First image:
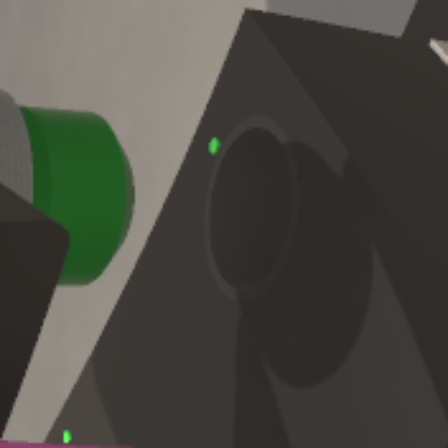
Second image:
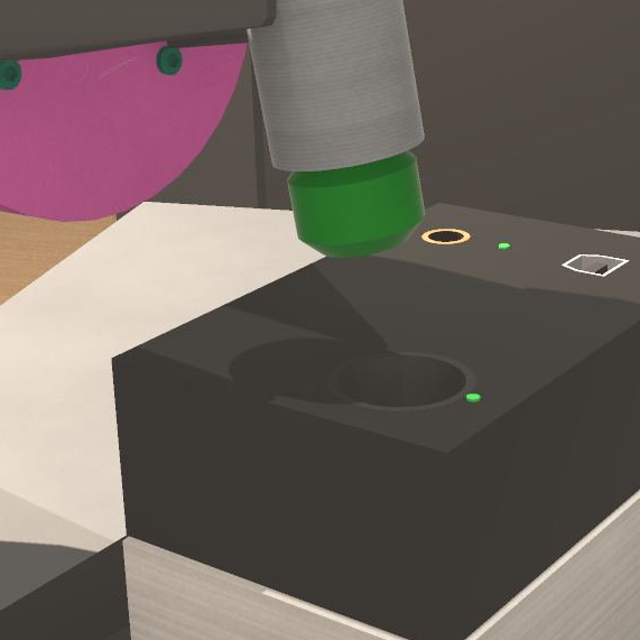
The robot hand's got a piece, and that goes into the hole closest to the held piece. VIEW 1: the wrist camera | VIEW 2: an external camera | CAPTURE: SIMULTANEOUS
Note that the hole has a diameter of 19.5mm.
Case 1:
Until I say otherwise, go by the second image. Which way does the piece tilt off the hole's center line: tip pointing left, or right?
Right
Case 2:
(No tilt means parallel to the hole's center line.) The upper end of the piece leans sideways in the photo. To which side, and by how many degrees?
Left, 8°
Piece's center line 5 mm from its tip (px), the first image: (62, 197)
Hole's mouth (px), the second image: (400, 380)
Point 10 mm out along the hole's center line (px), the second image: (399, 318)
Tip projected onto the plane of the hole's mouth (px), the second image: (367, 379)
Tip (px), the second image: (364, 243)
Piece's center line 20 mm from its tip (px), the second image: (340, 108)
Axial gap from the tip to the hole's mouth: 2.16 cm
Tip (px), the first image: (102, 199)
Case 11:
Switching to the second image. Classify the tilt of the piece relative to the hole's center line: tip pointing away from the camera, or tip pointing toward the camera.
Toward
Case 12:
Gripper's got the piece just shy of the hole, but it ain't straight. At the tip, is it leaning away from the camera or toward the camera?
Toward
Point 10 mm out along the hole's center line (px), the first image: (177, 201)
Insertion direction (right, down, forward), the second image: [0.05, 0.93, 0.36]
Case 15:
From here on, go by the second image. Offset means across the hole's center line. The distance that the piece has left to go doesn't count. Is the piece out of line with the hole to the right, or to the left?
left
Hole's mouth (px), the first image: (248, 208)
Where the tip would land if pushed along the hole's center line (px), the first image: (268, 216)
